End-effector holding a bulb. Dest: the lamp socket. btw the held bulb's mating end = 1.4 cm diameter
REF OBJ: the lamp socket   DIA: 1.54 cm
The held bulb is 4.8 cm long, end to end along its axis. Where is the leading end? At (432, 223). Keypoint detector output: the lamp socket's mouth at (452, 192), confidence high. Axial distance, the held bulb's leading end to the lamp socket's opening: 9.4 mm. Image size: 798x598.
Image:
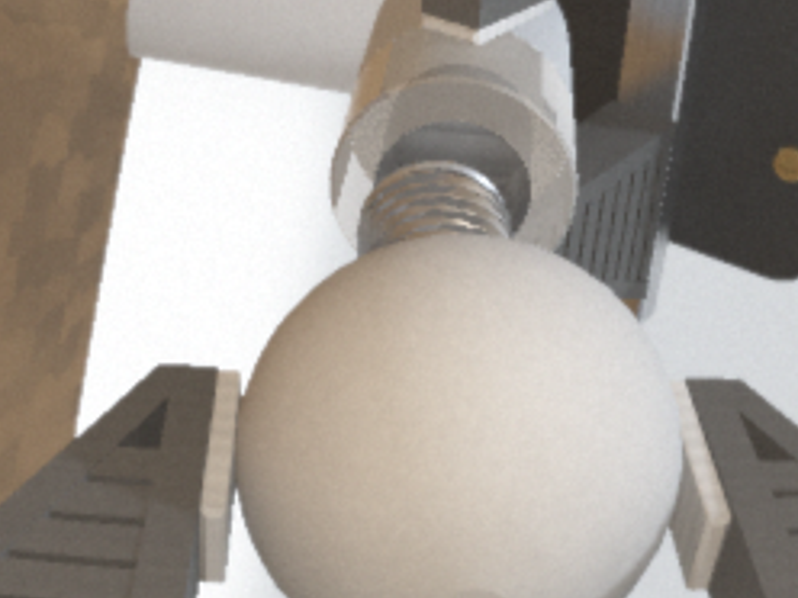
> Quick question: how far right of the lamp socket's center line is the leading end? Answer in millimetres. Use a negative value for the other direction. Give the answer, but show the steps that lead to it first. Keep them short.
Leading end at (432, 223), lamp socket at (452, 192)
Gap along the axis ≈ 9.4 mm
Pushed straight in, it lands at (439, 176)
Its miss has a component of 14.6 px left
Scale that way ≈ 10.31 px/mm
Offset = 14.6 / 10.31 = 1.4 mm
So: -1.4
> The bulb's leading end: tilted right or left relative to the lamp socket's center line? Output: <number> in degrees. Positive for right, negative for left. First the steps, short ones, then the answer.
Leading end at (432, 223)
30 mm back along its center line: (455, 435)
If it were straight, that would be at (400, 429)
The difference has a component of 55.8 px right
At about 14.06 px/mm, that's 55.8 / 14.06 = 4.0 mm
Its tail end leans asin(4.0 / 30) = 8° that way, so its leading end points left
So: -8
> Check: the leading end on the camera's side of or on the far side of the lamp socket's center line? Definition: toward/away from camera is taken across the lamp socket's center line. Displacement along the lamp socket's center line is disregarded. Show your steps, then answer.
Leading end at (432, 223), lamp socket at (452, 192)
Gap along the axis ≈ 9.4 mm
Pushed straight in, it lands at (439, 176)
Its miss has a component of 14.3 px towards the camera
Scale that way ≈ 9.11 px/mm
Offset = 14.3 / 9.11 = 1.6 mm
So: camera's side
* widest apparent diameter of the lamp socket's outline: 157 px
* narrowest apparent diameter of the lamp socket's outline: 138 px
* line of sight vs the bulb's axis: 31°
